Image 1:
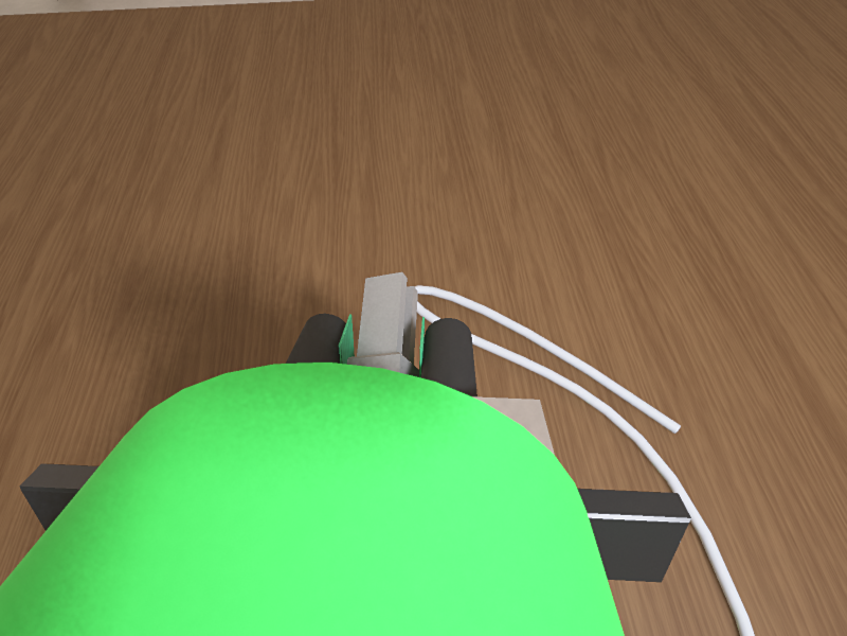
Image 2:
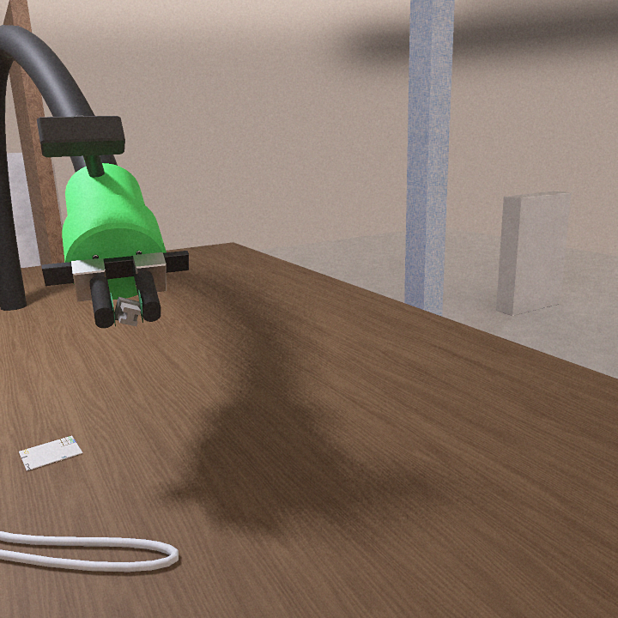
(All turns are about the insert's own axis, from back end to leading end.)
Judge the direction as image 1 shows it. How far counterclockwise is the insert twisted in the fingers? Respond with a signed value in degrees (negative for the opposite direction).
+21.1
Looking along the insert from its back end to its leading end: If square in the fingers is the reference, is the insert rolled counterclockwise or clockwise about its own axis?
counterclockwise
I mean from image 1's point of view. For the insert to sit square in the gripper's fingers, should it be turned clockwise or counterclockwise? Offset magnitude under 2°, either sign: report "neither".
clockwise
